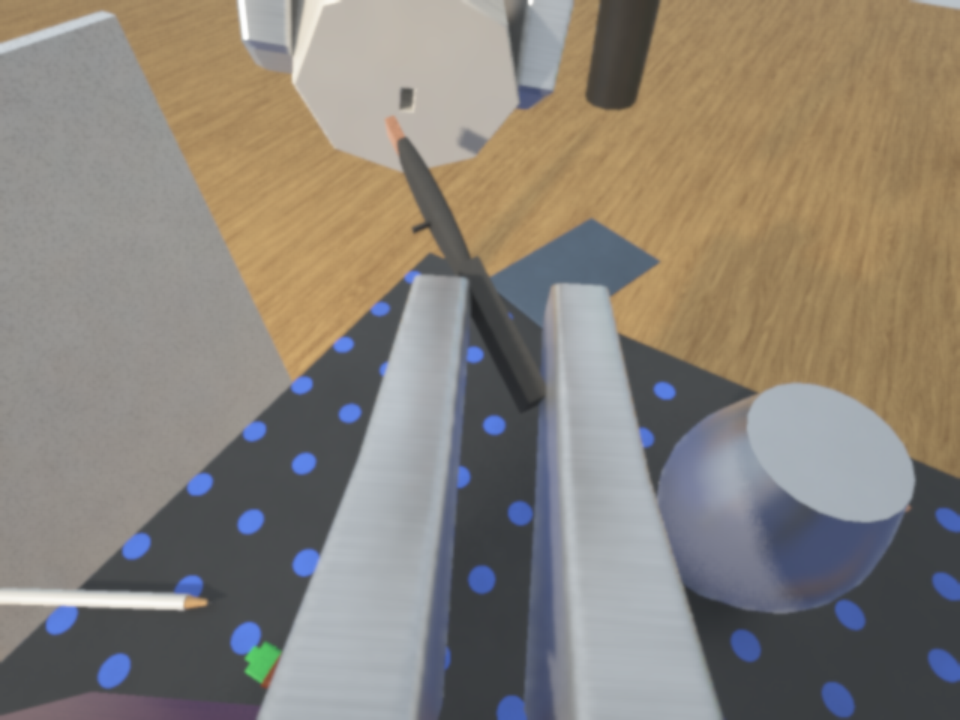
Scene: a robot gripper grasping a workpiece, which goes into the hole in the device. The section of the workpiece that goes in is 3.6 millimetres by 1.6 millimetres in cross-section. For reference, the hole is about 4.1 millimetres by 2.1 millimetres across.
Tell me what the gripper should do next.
Tilt the workpiece's back end 21° left and 5° to the near side, pivoting on its tip. Turn it 11° clockwise, as seen from its back end. Shift the workpiece 2.7 mm right and 1.2 mm to the far side. Then push it straight in.
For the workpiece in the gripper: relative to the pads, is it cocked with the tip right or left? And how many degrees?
30° left
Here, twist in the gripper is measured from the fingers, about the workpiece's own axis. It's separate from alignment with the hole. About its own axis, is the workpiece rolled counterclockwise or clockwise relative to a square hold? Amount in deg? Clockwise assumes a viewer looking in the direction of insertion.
3° clockwise
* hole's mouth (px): (407, 100)
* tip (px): (390, 125)
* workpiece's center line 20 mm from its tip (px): (448, 237)
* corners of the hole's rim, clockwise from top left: (401, 88), (415, 89), (413, 111), (399, 110)
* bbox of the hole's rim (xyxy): [399, 88, 415, 111]
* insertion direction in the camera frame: [-0.10, -0.93, 0.36]
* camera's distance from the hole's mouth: 8.8 cm
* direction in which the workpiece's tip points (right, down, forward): [-0.44, -0.87, 0.21]
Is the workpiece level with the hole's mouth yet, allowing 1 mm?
no
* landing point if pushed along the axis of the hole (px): (389, 93)
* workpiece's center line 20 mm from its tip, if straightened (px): (396, 239)
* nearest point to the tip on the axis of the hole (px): (409, 131)
